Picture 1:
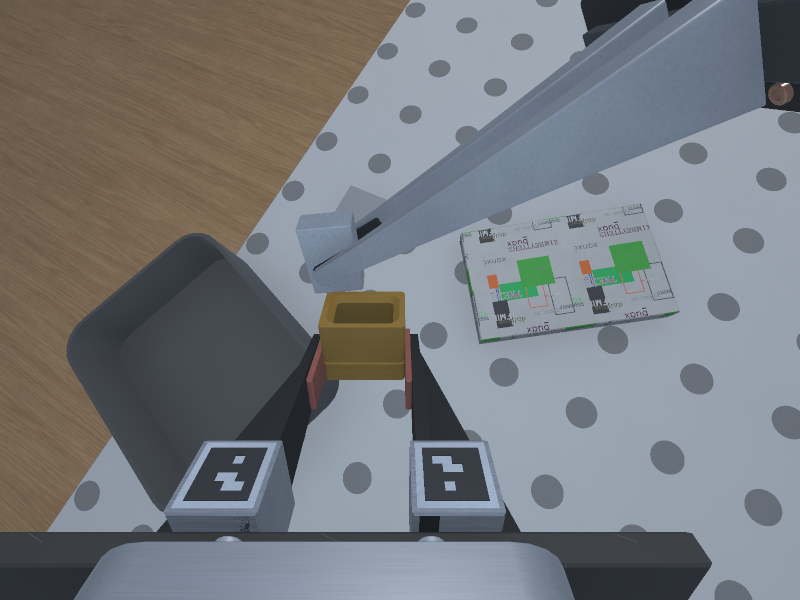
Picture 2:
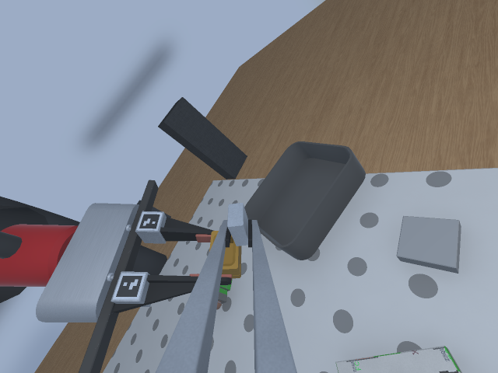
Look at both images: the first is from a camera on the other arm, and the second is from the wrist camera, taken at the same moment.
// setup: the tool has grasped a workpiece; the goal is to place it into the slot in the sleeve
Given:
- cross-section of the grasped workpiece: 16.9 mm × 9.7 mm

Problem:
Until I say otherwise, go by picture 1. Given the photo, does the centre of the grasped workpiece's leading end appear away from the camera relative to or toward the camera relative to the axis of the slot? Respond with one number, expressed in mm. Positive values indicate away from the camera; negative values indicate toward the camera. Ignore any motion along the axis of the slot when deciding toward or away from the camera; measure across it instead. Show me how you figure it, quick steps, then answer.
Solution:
Picture 1: leading end at [340, 283], slot at [363, 308]
Picture 2: leading end at [243, 234], slot at [224, 248]
Let g be the gap along the axis, d the offset away from picture 1's camera, and s the offset to the right in picture 1
s ≈ -7.1 mm
In picture 1 it looks 9.4 mm out along the axis: 0.81 g + 0.59 d + 0.02 s = 9.4
In picture 2 it looks 15.7 mm across the axis (right is positive): 0.96 d - 0.27 s = 15.7
Solving: g = 1.3 mm, d = 14.4 mm
Final answer: 14.4
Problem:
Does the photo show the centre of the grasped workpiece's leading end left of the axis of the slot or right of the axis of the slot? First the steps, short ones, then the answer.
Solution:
Leading end at [340, 283], slot at [363, 308]
Gap along the axis ≈ 1.3 mm
Pushed straight in, it lands at [340, 286]
Its miss has a component of 21.1 px left
Scale that way ≈ 2.97 px/mm
Offset = 21.1 / 2.97 = 7.1 mm
Final answer: Left
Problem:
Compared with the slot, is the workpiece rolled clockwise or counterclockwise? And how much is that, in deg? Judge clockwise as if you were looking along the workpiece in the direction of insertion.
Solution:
Counterclockwise, 1°
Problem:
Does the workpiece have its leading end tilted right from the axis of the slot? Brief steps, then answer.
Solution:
Leading end at [340, 283]
20 mm back along its center line: [328, 234]
If it were straight, that would be at [334, 230]
The difference has a component of 6.5 px left
At about 3.18 px/mm, that's 6.5 / 3.18 = 2.0 mm
Its rear end leans asin(2.0 / 20) = 6° that way, so its leading end points right
Final answer: Yes
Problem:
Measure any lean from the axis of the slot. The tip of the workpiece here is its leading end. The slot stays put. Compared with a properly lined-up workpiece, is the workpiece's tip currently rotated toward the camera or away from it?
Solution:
The tip is rotated 6° away from the camera.
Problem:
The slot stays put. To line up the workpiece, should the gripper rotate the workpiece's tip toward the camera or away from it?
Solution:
Rotate the tip 6° toward the camera.
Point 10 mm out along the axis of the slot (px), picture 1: [362, 282]
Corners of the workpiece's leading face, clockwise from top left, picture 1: [318, 276], [364, 272], [363, 290], [314, 294]
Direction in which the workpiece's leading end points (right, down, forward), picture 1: [0.09, 0.75, 0.66]
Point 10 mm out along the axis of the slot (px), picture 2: [221, 242]
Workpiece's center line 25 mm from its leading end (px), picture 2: [235, 214]
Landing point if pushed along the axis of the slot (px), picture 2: [243, 235]
